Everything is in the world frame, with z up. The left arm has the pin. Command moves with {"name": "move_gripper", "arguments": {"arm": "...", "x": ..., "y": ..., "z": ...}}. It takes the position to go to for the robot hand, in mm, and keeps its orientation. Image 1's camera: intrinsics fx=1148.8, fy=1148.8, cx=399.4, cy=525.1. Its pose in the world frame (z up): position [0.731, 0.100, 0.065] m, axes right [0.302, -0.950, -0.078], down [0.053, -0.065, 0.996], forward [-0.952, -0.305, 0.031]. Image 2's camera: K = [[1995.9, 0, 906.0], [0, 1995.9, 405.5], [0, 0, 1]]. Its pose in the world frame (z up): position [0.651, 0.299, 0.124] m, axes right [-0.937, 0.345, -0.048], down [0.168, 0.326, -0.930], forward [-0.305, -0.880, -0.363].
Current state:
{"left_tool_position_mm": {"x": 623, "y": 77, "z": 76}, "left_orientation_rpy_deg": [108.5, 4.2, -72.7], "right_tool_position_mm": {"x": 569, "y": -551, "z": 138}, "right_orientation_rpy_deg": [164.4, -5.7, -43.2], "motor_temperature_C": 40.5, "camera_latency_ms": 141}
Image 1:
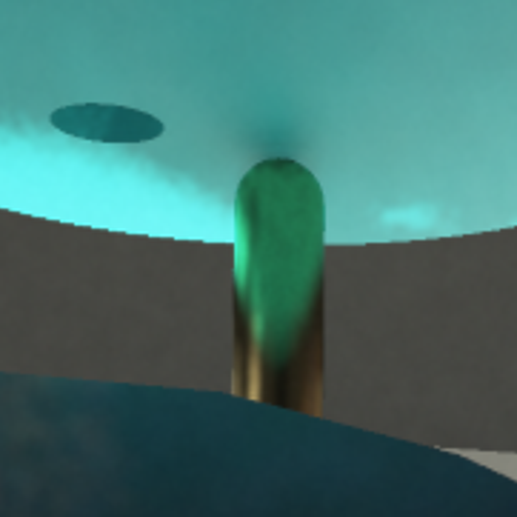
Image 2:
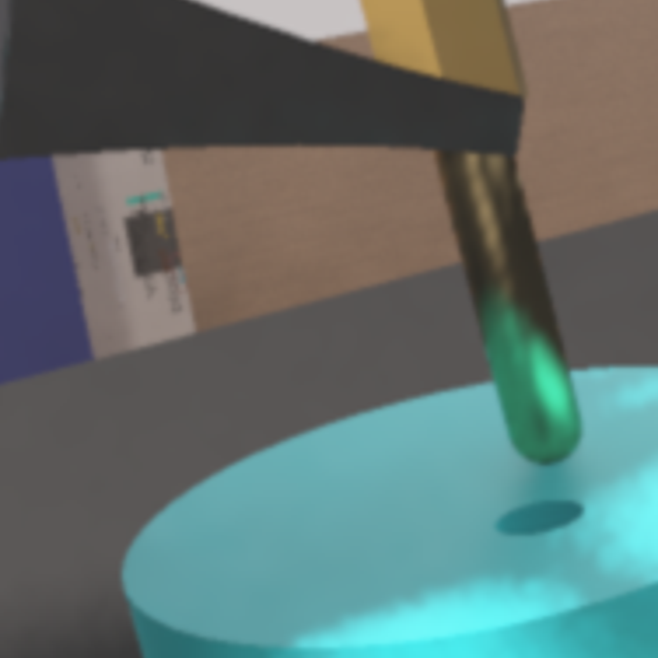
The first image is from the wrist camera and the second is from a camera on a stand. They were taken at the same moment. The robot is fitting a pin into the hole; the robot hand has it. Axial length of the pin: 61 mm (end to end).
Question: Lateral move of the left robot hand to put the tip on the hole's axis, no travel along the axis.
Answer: {"name": "move_gripper", "arguments": {"arm": "left", "x": 628, "y": 94, "z": 77}}
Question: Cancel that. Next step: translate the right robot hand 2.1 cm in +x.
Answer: {"name": "move_gripper", "arguments": {"arm": "right", "x": 590, "y": -551, "z": 138}}
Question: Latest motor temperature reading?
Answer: 40.5 C
